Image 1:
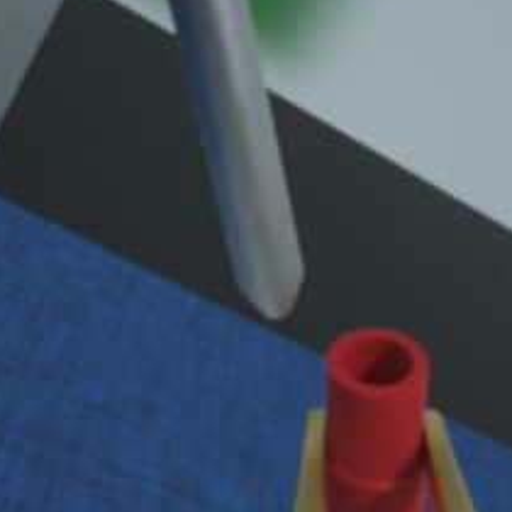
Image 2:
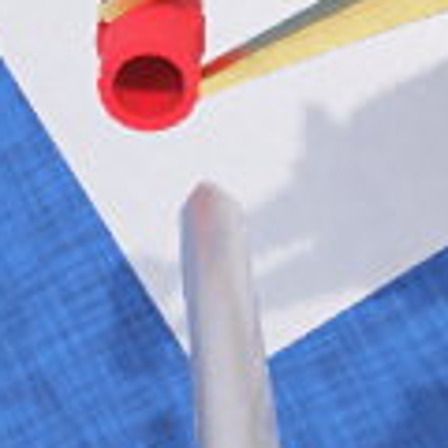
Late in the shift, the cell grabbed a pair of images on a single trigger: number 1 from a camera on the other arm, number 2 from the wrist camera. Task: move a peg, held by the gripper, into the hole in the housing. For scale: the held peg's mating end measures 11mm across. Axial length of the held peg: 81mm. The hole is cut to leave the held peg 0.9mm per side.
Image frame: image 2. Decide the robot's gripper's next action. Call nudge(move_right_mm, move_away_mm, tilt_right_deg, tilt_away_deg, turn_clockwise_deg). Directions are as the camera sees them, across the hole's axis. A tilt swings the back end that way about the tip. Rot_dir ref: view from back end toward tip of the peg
nudge(-9.7, -14.2, -3, -10, 0)
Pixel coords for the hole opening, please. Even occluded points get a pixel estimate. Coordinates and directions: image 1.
(377, 360)
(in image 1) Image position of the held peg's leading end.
(278, 310)
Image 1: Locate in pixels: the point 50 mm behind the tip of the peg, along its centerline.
(211, 16)
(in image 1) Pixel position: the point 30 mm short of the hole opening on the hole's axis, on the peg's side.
(385, 209)
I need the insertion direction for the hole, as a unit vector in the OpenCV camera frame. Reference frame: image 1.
[-0.01, 0.92, 0.40]
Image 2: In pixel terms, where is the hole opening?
(149, 87)
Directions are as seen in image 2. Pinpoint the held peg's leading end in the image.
(207, 191)
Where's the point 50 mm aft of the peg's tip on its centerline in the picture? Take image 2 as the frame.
(238, 441)
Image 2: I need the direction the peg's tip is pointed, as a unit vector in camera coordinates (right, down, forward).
[-0.07, -0.61, 0.79]
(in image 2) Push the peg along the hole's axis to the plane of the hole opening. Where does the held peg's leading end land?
(205, 158)
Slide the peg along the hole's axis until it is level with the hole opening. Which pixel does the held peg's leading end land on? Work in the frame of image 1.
(278, 364)
